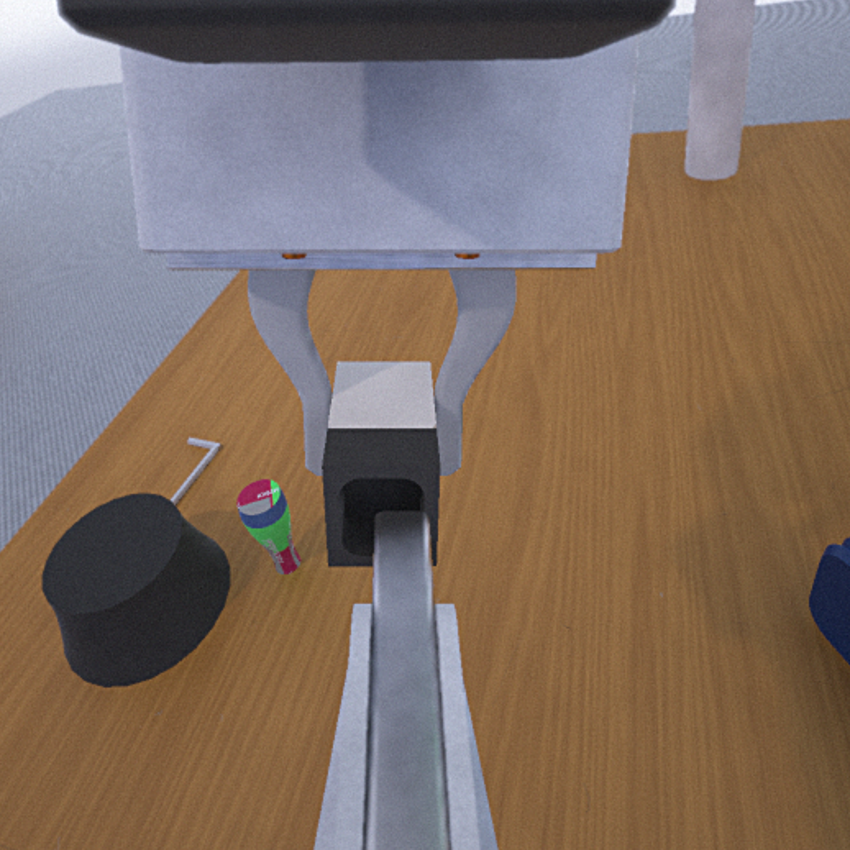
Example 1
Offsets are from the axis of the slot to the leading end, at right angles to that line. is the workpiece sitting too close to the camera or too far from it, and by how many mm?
too far from the camera, 5.0 mm
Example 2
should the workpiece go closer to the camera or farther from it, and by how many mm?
closer to the camera, 5.0 mm
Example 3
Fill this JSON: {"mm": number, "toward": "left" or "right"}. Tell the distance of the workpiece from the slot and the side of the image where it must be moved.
{"mm": 4.2, "toward": "left"}
